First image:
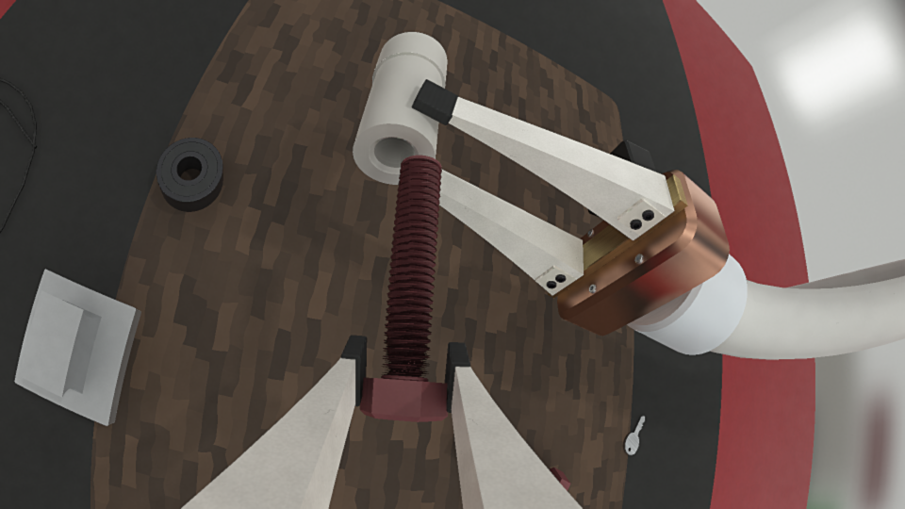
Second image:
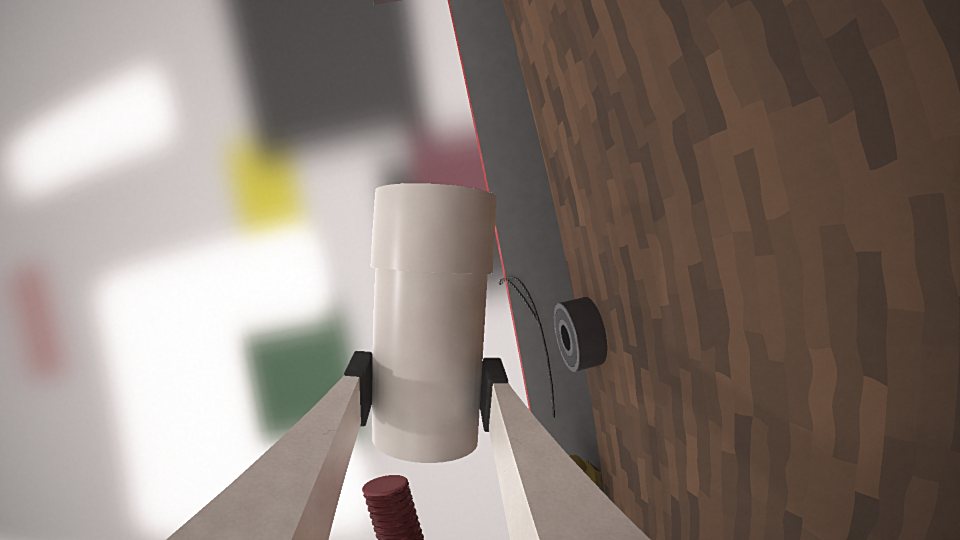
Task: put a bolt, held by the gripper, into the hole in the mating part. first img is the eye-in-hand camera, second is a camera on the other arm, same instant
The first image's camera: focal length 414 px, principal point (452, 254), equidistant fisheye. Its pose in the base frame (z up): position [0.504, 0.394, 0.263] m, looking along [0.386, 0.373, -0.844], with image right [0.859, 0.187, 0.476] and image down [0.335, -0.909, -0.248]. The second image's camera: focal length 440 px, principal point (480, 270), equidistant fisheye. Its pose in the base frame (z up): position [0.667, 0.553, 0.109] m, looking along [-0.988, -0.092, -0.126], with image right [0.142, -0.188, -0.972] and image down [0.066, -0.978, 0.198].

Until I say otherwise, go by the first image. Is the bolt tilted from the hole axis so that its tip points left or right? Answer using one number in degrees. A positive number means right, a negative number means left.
-2.1

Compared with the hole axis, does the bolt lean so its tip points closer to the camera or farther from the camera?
closer

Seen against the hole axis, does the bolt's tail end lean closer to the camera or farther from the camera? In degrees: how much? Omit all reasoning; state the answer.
15.2 deg farther

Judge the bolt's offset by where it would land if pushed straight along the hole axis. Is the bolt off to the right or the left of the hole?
It's off to the right.

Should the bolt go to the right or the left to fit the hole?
It should go to the left.
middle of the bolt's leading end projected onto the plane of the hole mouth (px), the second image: (383, 447)
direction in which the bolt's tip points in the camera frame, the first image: [0.05, -0.95, 0.32]
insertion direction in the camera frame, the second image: [0.06, -1.00, -0.02]
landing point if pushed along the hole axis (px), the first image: (424, 142)
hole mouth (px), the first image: (393, 156)
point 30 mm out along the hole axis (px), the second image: (423, 514)
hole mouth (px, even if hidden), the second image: (425, 439)
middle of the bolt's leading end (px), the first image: (421, 165)
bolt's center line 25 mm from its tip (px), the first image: (415, 226)
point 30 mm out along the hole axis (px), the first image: (383, 211)
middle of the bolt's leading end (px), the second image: (384, 483)

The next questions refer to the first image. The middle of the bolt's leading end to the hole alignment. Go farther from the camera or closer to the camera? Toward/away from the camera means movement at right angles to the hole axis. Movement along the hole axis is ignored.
farther

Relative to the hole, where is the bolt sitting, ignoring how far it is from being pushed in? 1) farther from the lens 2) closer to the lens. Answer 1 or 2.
2

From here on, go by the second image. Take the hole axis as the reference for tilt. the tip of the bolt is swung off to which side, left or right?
left

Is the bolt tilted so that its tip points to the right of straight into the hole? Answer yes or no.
no
